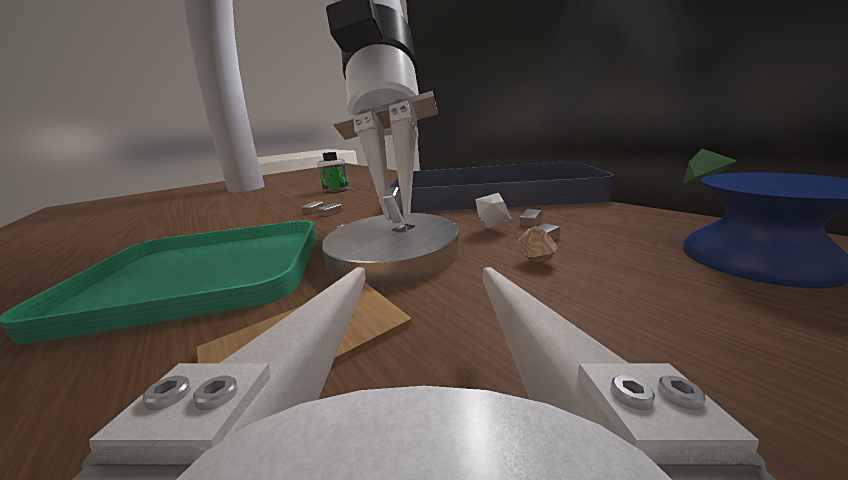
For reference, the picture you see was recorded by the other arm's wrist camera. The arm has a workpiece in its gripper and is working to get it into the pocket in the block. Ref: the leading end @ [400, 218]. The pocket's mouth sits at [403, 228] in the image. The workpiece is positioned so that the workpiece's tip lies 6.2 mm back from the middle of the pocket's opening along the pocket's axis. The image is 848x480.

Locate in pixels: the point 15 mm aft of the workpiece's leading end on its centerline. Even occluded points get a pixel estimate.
[394, 203]

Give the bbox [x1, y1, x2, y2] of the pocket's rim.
[392, 224, 415, 232]

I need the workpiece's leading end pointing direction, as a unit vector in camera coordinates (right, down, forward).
[0.26, 0.78, 0.57]

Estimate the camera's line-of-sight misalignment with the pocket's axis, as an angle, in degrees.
71

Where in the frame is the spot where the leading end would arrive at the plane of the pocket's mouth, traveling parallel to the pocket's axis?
[400, 225]

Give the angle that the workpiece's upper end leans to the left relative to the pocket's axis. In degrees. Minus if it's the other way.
12

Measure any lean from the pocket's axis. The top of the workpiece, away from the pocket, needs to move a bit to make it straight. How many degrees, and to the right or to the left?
12° to the right

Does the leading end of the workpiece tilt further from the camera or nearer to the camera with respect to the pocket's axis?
further

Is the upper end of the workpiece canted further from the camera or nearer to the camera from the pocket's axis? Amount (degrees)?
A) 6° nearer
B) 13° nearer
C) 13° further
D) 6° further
B

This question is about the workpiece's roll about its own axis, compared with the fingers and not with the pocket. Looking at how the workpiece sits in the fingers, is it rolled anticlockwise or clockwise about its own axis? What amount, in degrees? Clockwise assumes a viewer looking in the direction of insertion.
8° clockwise

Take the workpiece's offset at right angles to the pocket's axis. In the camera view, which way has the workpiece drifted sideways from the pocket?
To the left

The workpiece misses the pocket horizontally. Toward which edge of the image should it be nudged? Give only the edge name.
right

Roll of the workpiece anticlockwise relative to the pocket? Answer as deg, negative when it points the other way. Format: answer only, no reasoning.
27

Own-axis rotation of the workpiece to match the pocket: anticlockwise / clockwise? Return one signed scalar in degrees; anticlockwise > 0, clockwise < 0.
-27

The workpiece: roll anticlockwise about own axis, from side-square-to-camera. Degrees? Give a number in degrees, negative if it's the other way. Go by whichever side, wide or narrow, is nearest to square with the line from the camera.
-24

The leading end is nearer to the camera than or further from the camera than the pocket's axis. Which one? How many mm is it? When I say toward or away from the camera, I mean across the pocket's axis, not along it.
Can't tell exactly from this view: probably between 1.0 mm further and 12.0 mm further. A closer look or another angle would help.
